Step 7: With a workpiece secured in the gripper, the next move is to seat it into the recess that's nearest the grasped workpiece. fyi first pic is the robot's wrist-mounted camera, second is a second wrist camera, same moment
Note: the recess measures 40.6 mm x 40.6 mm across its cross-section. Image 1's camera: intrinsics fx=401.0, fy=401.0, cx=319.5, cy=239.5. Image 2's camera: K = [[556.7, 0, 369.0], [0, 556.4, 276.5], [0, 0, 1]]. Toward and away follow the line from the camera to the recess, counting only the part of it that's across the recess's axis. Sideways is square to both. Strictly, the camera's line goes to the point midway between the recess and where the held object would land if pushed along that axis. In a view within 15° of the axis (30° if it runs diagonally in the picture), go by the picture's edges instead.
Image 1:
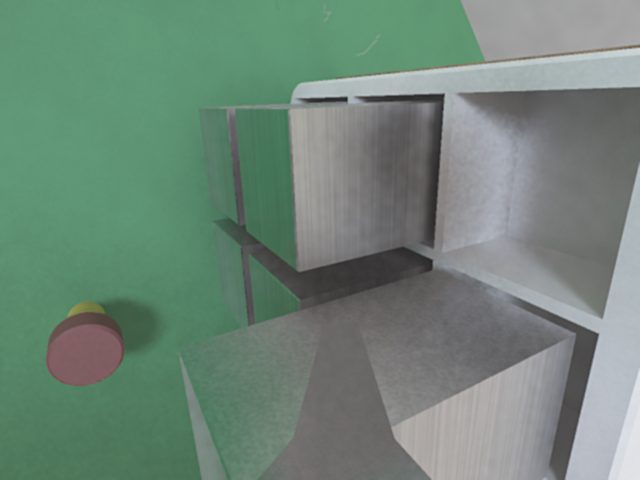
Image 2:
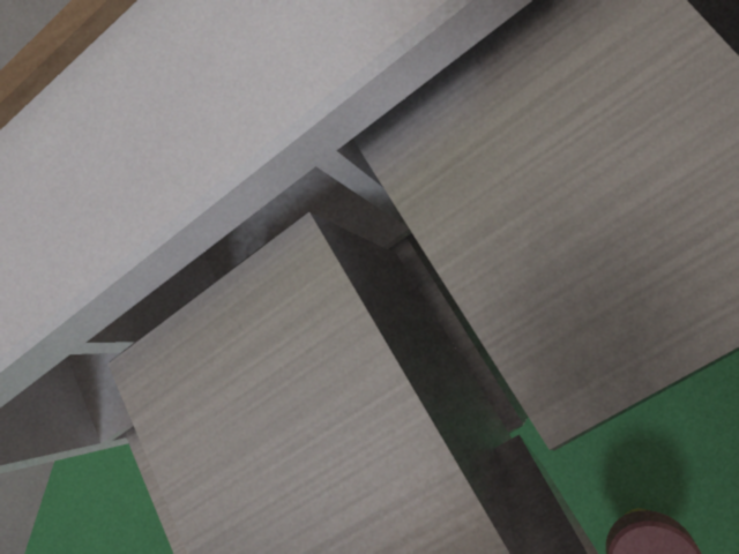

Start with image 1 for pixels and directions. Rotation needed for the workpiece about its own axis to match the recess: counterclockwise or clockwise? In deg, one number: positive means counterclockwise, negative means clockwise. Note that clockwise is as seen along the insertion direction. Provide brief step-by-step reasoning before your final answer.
Across its tip, its midline runs from (434, 328) to (561, 409)
Matched to the recess, that would run from (434, 328) to (561, 409)
So it's rolled about 0°
So: 0
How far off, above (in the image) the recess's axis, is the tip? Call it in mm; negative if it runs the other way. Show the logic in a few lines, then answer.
Tip at (487, 362), recess at (495, 365)
Gap along the axis ≈ 3.1 mm
Pushed straight in, it lands at (496, 358)
Its miss has a component of 6.3 px up in the image
Scale that way ≈ 4.49 px/mm
Offset = 6.3 / 4.49 = 1.4 mm
So: 1.4
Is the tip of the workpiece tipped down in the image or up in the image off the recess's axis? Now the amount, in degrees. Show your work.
Tip at (487, 362)
50 mm back along its center line: (304, 450)
If it were straight, that would be at (304, 448)
The difference has a component of 1.9 px down in the image
At about 5.9 px/mm, that's 1.9 / 5.9 = 0.3 mm
Its back end leans asin(0.3 / 50) = 0° that way
So: 0°
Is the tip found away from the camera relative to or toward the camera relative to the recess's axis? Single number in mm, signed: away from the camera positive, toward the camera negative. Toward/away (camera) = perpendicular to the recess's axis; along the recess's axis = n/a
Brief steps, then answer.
Image 1: tip at (487, 362), recess at (495, 365)
Image 2: tip at (271, 299), recess at (272, 276)
Let g be the gap along the axis, d the offset away from image 1's camera, and s the offset downward in image 1
s ≈ -1.4 mm
In image 1 it looks 1.2 mm out along the axis: 0.73 g + 0.68 d + 0.01 s = 1.2
In image 2 it looks -1.9 mm across the axis (right is positive): 0.96 d + 0.29 s = -1.9
Solving: g = 3.1 mm, d = -1.6 mm
So: -1.6
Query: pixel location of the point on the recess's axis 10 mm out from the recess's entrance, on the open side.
(467, 379)
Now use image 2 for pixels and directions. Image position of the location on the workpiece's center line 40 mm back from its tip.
(396, 533)
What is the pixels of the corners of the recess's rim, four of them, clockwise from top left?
(85, 342), (315, 166), (409, 228), (247, 341)
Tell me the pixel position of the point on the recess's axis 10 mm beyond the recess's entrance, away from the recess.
(300, 329)
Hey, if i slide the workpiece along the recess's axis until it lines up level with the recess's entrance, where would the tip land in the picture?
(263, 283)
